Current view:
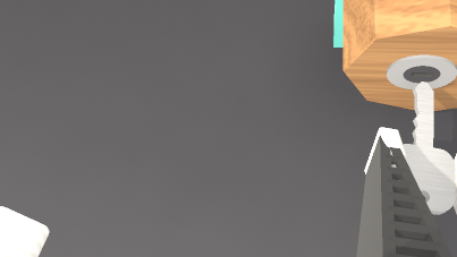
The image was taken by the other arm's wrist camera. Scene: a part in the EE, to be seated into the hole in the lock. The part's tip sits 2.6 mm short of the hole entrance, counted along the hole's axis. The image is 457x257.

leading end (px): (423, 83)
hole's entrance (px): (421, 74)
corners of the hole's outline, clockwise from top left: (411, 72), (433, 72), (432, 76), (410, 76)
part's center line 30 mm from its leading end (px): (422, 164)
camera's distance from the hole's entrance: 30.7 cm
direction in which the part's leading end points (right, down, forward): [0.06, -0.91, 0.40]
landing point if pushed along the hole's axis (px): (422, 76)
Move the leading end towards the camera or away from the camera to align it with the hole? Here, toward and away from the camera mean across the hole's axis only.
towards
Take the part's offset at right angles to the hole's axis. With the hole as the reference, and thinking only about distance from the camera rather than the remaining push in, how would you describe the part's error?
Further from the camera than the target
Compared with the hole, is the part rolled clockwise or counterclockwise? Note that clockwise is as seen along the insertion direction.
clockwise
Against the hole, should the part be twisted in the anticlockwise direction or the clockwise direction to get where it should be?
anticlockwise
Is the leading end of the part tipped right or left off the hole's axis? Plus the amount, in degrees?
right, 2 deg
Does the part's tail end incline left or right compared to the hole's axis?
left
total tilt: 2 deg
